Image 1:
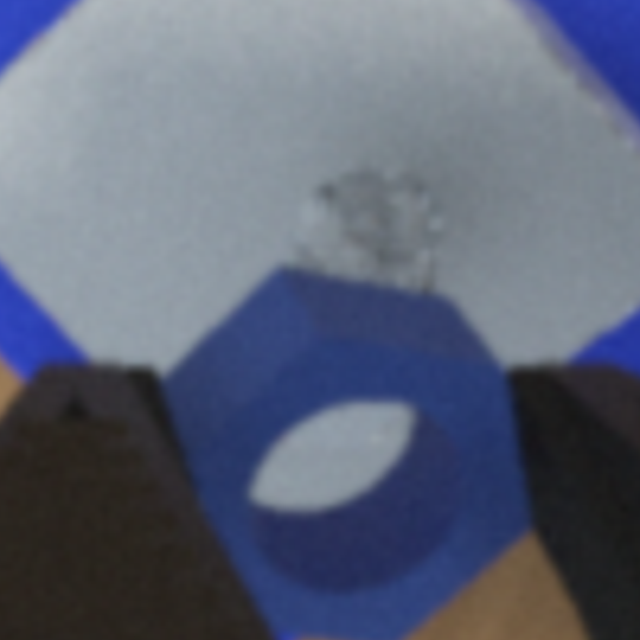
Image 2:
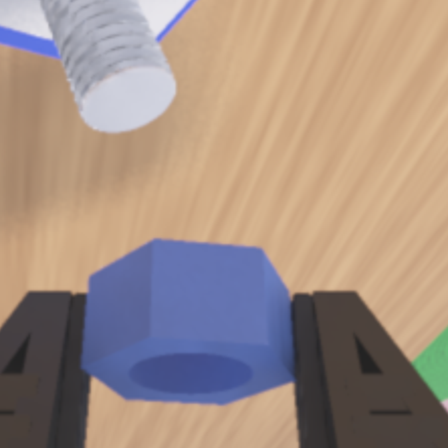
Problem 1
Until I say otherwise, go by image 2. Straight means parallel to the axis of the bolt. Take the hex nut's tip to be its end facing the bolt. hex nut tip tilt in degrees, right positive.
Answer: 21

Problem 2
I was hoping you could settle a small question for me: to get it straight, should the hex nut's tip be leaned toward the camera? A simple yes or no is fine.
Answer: Yes

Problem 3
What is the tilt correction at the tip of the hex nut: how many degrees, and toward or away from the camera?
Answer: 5° toward the camera

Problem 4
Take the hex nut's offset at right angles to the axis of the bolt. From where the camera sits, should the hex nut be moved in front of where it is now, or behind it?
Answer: in front

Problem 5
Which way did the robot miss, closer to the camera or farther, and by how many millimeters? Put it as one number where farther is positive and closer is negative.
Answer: +5.0 mm

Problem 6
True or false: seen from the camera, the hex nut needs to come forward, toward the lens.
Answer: True
